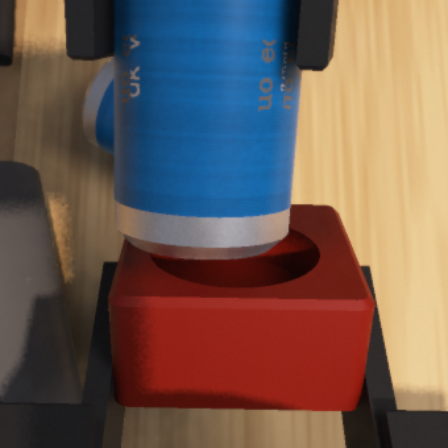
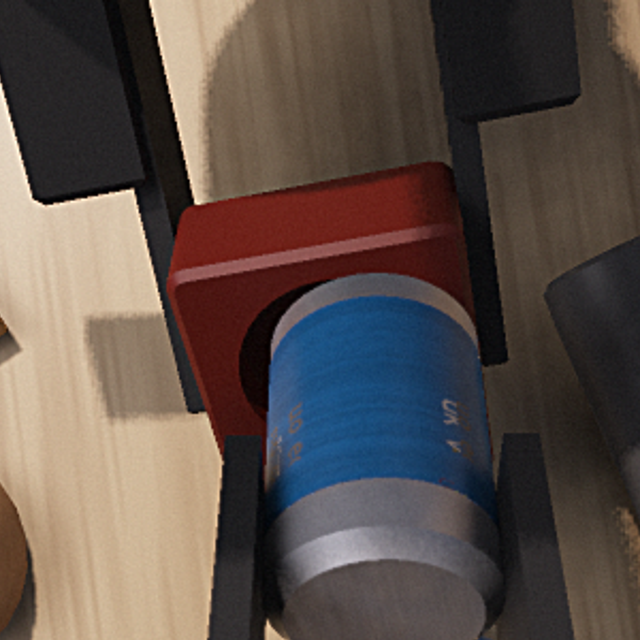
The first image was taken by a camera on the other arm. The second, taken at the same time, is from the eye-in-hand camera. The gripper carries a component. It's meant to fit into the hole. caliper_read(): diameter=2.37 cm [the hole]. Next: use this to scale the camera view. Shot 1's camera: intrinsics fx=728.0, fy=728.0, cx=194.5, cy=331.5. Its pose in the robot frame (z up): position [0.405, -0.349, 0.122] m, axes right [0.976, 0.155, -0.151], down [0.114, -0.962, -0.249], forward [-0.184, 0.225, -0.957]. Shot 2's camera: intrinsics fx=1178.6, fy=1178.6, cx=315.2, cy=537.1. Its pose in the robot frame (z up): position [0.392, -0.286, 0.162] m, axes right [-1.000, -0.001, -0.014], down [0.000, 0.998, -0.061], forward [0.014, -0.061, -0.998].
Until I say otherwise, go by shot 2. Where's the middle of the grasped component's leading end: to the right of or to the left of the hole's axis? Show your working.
Leading end at [373, 341], hole at [341, 369]
Gap along the axis ≈ 3.4 mm
Pushed straight in, it lands at [372, 325]
Its miss has a component of 32.9 px to the right
Scale that way ≈ 8.8 px/mm
Offset = 32.9 / 8.8 = 3.7 mm
Final answer: right

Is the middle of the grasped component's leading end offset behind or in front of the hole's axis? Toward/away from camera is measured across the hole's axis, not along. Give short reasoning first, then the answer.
Shot 2: leading end at [373, 341], hole at [341, 369]
Shot 1: leading end at [200, 241], hole at [234, 249]
Let g be the gap along the axis, d the offset away from shot 2's camera, and s the offset to the right in shot 2
s ≈ 3.7 mm
In shot 2 it looks -3.0 mm out along the axis: 0.57 g + 0.82 d - 0.02 s = -3.0
In shot 1 it looks 1.0 mm out along the axis: 0.92 g + 0.4 d + 0.05 s = 1.0
Solving: g = 3.5 mm, d = -6.0 mm
Final answer: in front

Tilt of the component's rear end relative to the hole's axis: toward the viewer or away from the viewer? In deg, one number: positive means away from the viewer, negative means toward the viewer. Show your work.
If it were straight, the component would be seen about 33° from end-on
It's seen about 43° from end-on
Its rear end leans 43 - 33 = 10° away from the viewer, so its leading end points toward the viewer
Final answer: 10
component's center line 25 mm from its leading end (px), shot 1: [209, 35]
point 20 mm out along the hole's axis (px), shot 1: [239, 102]
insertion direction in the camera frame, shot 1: [-0.01, 0.86, 0.50]
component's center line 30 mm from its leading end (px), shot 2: [381, 560]
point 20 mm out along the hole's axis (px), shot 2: [342, 480]
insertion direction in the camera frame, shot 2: [0.01, -0.68, 0.74]
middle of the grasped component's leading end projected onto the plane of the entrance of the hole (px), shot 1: [200, 264]

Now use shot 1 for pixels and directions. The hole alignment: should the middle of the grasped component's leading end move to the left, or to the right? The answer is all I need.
right

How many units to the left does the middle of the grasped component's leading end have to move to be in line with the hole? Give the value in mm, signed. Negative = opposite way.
-4.5
